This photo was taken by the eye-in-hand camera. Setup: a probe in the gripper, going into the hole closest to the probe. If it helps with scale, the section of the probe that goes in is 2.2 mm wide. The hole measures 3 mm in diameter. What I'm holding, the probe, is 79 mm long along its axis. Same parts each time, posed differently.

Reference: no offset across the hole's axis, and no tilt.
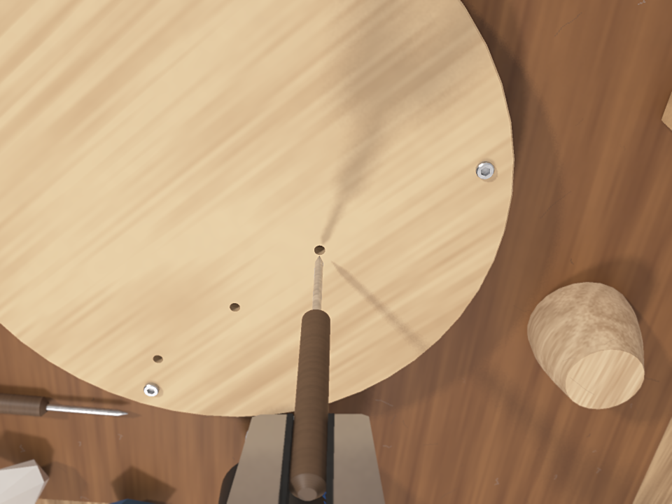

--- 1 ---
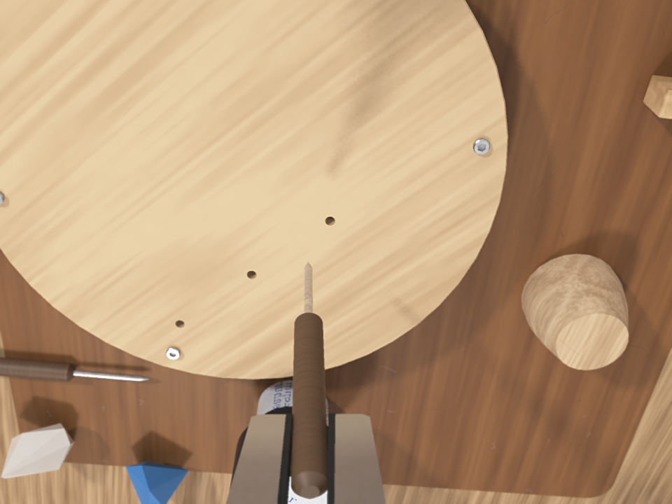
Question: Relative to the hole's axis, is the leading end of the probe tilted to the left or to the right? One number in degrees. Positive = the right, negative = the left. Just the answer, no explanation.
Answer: -2

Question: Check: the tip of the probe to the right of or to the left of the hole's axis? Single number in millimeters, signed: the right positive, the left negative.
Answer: -5.6

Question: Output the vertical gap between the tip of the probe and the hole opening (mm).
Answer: 23.3

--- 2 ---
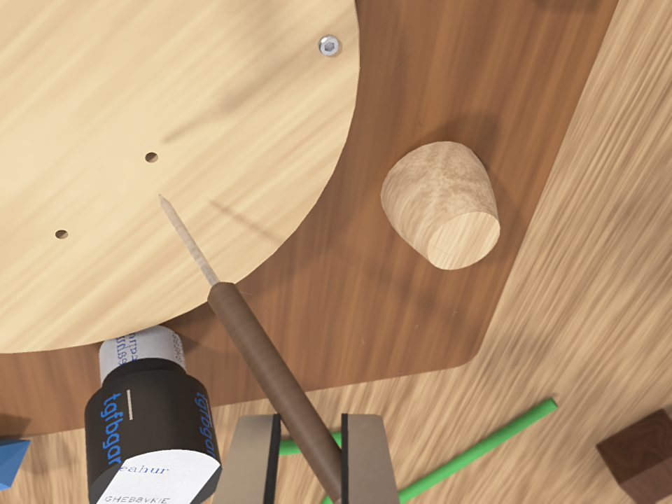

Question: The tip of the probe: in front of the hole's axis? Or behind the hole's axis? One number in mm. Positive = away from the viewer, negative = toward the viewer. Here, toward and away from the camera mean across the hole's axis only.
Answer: 2.6

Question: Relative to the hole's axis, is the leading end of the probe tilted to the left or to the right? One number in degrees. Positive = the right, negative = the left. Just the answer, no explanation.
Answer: -18

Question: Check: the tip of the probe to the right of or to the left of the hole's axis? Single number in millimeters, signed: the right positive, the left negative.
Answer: 0.3

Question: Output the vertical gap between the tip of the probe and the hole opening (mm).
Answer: 10.5

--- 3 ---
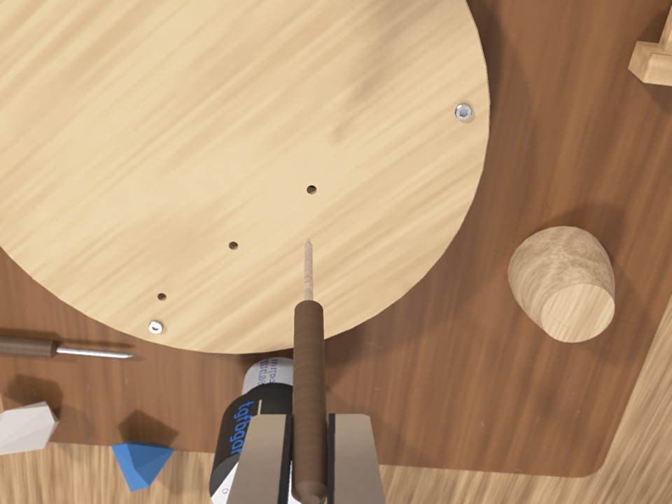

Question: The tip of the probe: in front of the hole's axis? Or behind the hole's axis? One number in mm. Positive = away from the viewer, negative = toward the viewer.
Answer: 1.4

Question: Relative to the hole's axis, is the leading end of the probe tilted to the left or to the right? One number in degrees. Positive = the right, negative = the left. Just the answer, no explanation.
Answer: -3

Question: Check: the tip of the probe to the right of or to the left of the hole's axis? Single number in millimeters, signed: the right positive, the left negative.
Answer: 0.1

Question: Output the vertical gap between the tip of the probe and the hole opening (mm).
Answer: 26.3

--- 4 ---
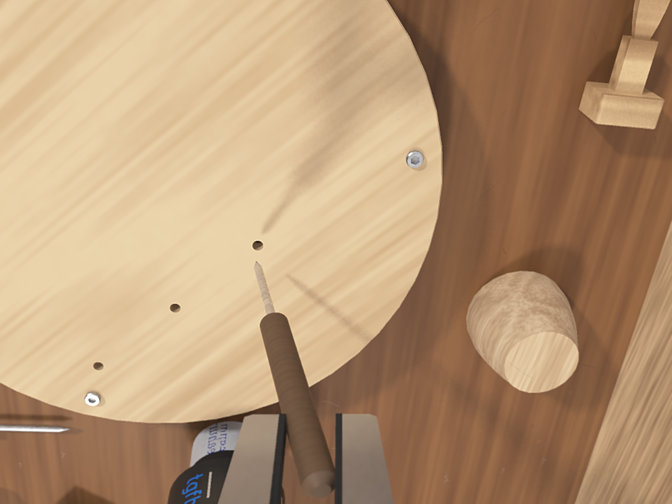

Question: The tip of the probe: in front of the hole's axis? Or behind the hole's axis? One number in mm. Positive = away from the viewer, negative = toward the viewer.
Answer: 0.9

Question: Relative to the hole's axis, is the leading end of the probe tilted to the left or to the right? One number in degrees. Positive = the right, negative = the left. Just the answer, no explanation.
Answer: -10

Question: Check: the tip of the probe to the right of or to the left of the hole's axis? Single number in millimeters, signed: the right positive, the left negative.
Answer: -0.3

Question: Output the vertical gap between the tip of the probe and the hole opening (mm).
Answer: 7.4

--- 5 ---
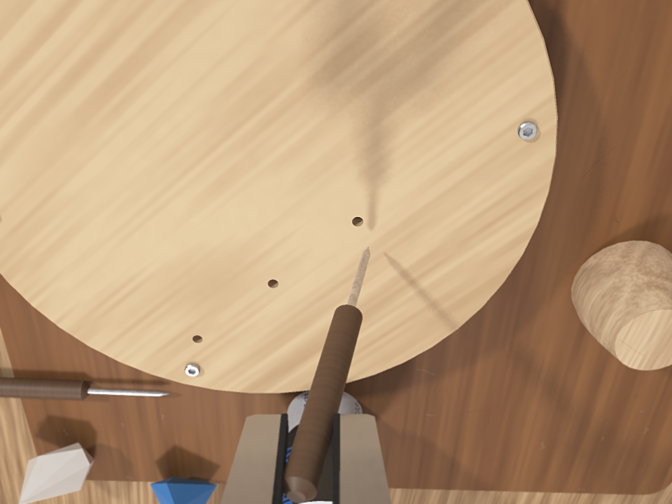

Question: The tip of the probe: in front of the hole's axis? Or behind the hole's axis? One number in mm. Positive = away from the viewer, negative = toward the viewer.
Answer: 5.4

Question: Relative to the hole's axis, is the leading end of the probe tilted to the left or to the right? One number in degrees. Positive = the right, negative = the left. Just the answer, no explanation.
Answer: 11

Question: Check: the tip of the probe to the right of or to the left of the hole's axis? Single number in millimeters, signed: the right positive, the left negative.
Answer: 2.5

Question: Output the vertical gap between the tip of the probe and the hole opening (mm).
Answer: 4.2

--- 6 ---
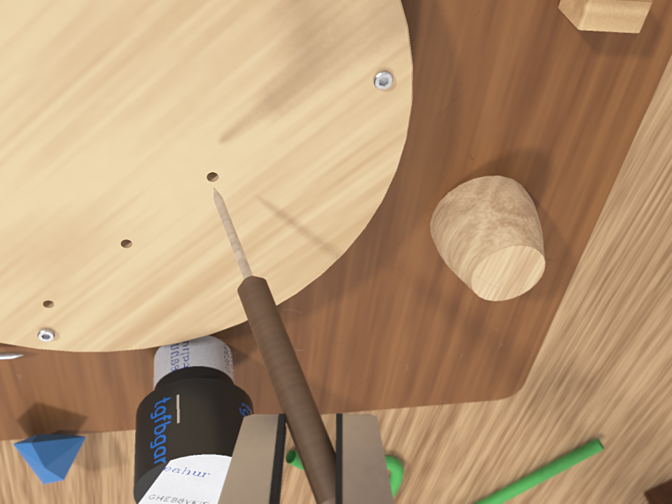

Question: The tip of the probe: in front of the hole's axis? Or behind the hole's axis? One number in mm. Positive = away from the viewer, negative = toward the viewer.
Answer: -4.1

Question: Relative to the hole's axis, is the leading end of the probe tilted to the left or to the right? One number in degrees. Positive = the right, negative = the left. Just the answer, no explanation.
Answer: -13

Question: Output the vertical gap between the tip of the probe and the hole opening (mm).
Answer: 10.0
